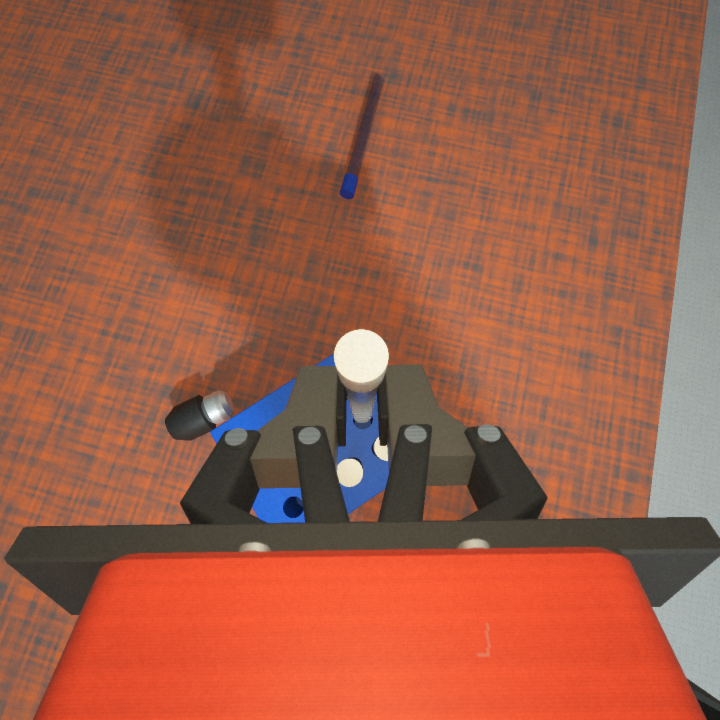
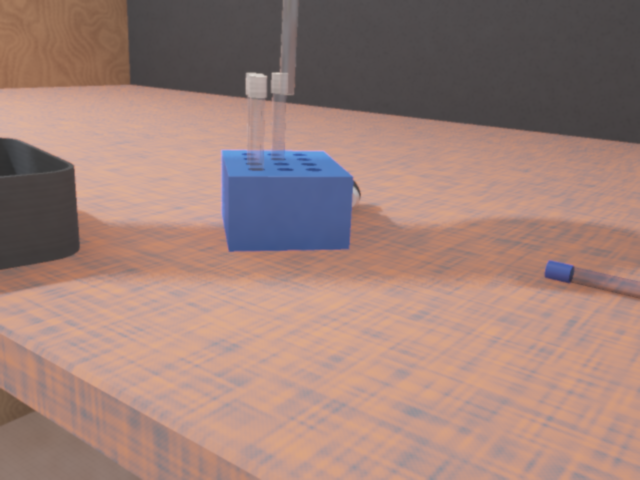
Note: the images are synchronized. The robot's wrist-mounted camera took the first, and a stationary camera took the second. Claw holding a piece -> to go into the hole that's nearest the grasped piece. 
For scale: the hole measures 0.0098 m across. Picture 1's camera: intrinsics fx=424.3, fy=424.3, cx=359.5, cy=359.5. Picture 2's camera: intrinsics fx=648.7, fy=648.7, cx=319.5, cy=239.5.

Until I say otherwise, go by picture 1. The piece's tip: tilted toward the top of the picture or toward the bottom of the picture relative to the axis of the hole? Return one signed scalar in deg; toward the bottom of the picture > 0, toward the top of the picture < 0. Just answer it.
+1
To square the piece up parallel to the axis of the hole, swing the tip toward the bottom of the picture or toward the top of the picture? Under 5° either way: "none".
none
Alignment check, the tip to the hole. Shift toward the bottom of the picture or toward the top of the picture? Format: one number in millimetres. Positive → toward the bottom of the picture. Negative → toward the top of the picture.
-1
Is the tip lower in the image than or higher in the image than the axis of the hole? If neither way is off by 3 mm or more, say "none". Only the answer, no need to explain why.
none
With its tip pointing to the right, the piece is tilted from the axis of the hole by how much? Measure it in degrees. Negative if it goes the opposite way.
0
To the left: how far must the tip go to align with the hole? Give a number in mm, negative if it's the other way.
0
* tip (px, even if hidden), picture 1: x=362, y=413
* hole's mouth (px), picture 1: x=362, y=419
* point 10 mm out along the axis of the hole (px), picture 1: x=362, y=417
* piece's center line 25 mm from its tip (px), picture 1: x=361, y=404
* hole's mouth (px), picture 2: x=285, y=169
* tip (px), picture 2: x=286, y=94
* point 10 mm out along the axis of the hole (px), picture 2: x=285, y=152
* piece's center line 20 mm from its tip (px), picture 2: x=288, y=57
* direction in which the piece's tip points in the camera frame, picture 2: [-0.06, 0.95, 0.30]
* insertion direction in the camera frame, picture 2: [-0.04, 0.96, 0.29]
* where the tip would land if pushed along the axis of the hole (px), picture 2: x=284, y=169
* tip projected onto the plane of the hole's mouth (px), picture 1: x=362, y=420
